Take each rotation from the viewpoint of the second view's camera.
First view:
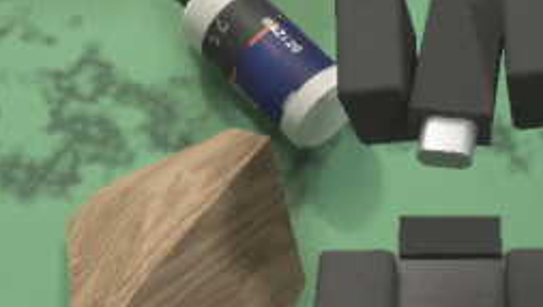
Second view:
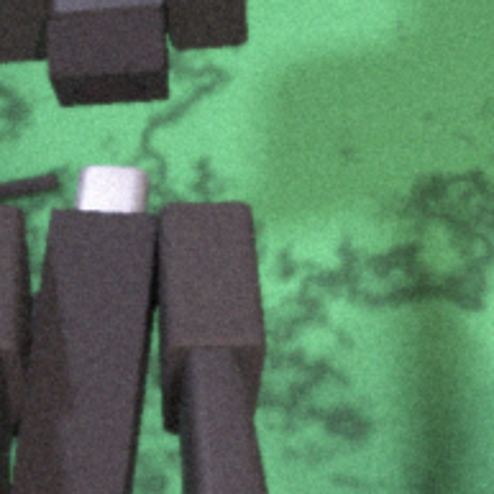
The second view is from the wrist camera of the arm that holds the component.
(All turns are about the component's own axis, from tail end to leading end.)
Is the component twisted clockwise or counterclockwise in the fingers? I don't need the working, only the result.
Counterclockwise

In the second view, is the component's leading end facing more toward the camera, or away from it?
Away
